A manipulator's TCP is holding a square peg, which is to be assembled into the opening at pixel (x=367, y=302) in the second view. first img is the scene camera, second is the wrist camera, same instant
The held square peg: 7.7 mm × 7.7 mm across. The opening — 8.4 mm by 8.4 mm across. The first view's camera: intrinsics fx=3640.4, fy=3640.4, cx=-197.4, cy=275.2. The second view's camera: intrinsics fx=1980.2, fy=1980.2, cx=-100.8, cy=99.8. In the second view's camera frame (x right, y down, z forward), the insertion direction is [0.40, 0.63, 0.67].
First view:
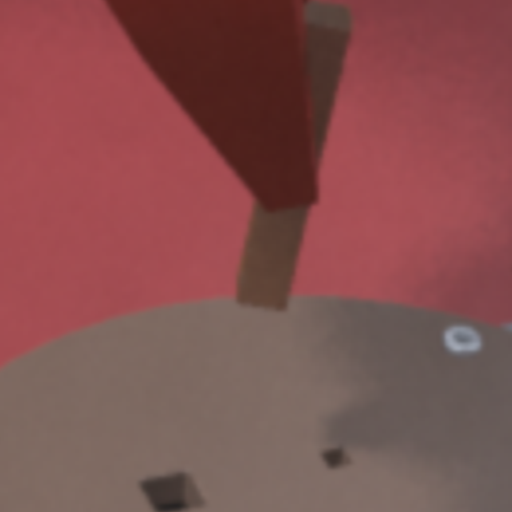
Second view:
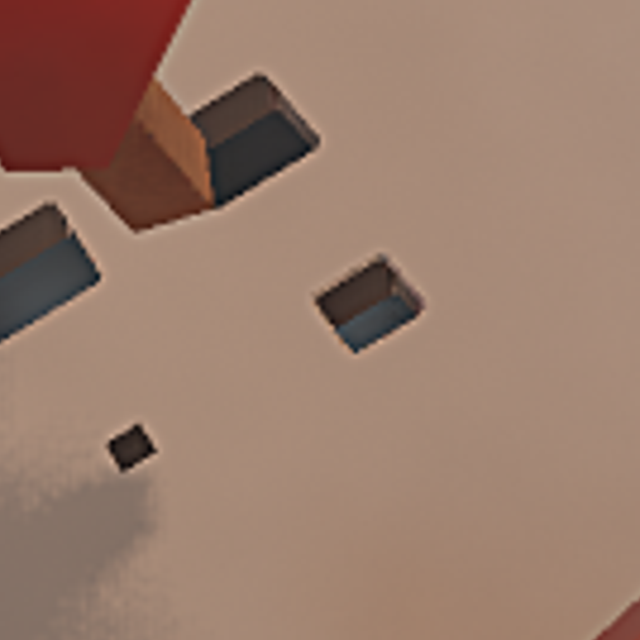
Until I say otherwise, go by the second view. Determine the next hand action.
Tilt the square peg's back end 8 deg right and 7 deg away from the camera, pivoting on its bottom. Roll it 24 deg counterclockwise, as seen from its back end. Move the square peg 12.0 mm right and 5.4 mm away from the camera. Then push it straight in.

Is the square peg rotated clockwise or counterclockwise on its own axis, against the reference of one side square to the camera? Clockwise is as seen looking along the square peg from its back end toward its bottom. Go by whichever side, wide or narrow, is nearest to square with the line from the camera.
clockwise

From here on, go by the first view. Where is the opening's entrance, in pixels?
[172, 491]

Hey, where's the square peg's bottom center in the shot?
[260, 296]

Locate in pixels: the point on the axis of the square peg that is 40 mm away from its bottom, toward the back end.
[313, 65]

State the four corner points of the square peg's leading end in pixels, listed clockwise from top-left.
[235, 279], [285, 287], [285, 313], [235, 304]

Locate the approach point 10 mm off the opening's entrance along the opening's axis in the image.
[178, 443]

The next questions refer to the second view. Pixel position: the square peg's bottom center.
[169, 186]

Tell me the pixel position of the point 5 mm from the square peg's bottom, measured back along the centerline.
[146, 159]

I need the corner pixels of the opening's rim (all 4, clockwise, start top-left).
[310, 297], [381, 254], [425, 308], [353, 352]

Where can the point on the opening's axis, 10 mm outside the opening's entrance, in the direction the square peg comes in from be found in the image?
[342, 245]

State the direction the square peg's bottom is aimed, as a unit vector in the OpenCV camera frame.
[0.49, 0.49, 0.73]

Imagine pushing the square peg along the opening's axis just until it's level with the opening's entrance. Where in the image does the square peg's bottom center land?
[275, 391]

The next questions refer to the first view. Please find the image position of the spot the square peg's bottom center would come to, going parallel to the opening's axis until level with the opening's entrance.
[240, 462]

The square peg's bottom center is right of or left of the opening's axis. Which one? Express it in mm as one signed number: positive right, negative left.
9.9
